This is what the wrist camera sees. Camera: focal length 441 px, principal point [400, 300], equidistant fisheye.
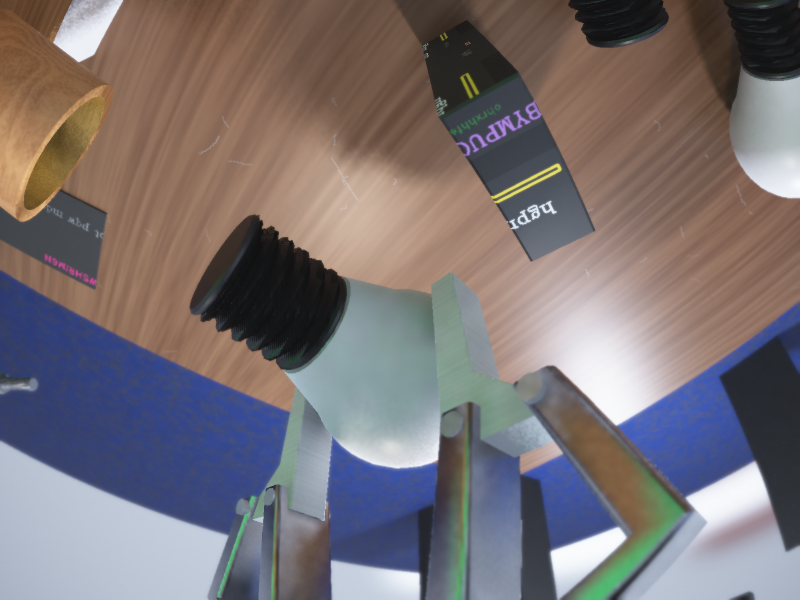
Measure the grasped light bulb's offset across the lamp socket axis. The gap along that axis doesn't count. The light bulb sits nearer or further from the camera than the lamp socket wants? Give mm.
Nearer, 1.3 mm.
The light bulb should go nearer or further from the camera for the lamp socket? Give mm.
Further, 1.3 mm.
